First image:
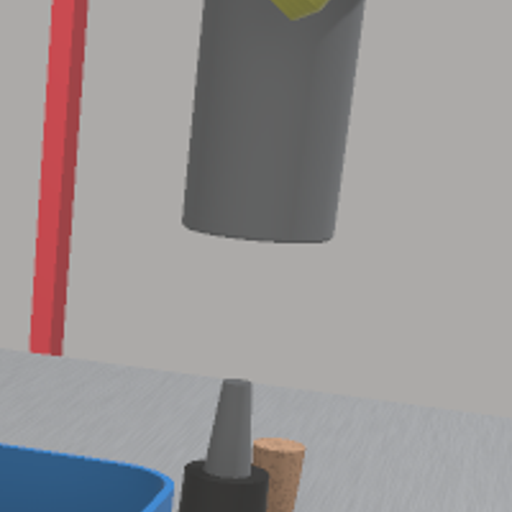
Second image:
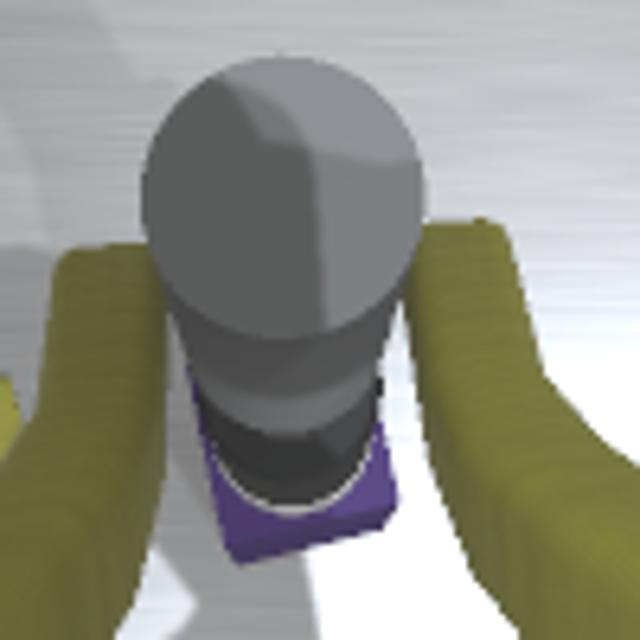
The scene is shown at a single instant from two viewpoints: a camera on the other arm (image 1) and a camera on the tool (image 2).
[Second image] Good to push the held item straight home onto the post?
Yes. It's lined up and straight, so slide it straight on.
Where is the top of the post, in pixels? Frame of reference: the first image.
x=237, y=381
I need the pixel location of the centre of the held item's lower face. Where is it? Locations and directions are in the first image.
x=257, y=232
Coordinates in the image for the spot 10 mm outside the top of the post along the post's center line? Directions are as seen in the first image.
x=249, y=276
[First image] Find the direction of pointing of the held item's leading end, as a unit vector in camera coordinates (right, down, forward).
[-0.08, 0.93, 0.36]
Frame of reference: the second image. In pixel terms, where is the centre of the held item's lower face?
x=284, y=328
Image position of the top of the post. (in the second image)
x=288, y=351
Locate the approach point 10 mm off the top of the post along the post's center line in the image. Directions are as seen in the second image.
x=287, y=333
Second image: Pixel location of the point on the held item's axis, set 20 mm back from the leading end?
x=284, y=282
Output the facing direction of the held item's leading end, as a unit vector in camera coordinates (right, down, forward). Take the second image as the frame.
[-0.04, 0.33, 0.94]
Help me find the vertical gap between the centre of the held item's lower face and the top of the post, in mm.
14.0
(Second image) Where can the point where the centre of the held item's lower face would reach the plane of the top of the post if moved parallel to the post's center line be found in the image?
x=286, y=354
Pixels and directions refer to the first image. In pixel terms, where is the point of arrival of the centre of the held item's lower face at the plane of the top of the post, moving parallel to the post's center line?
x=239, y=382
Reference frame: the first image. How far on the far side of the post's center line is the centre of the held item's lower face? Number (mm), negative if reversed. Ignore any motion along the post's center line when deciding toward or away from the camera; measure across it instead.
-0.1
